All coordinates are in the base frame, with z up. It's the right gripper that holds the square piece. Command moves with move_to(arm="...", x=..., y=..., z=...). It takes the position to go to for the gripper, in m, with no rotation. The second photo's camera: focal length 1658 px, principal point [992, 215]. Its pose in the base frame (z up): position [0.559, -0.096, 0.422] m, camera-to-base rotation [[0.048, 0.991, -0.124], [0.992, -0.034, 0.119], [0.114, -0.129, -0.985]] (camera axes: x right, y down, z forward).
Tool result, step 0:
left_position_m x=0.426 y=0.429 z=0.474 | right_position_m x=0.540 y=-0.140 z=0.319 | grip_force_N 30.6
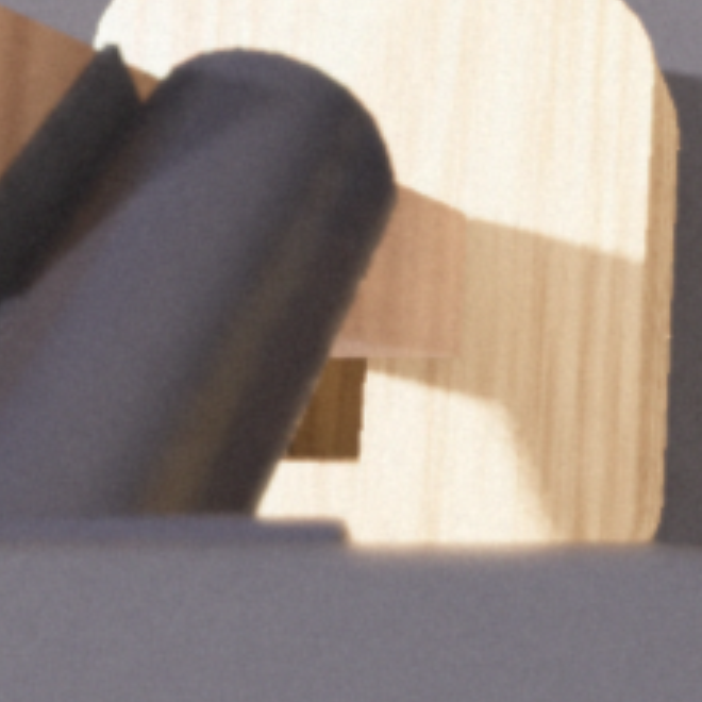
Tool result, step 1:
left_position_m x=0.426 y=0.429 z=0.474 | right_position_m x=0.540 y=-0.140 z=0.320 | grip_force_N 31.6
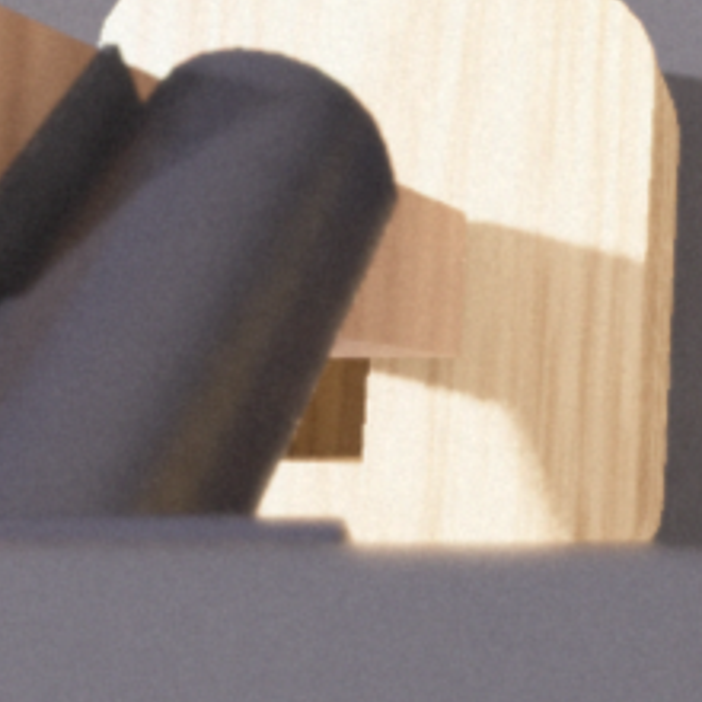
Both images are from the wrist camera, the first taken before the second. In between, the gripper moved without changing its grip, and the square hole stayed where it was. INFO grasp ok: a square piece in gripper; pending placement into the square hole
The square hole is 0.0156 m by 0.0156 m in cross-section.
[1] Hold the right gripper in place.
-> move_to(arm="right", x=0.540, y=-0.140, z=0.320)
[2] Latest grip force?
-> 31.6 N
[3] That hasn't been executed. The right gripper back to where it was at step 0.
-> move_to(arm="right", x=0.540, y=-0.140, z=0.319)
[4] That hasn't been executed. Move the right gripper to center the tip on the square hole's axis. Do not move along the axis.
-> move_to(arm="right", x=0.548, y=-0.150, z=0.320)
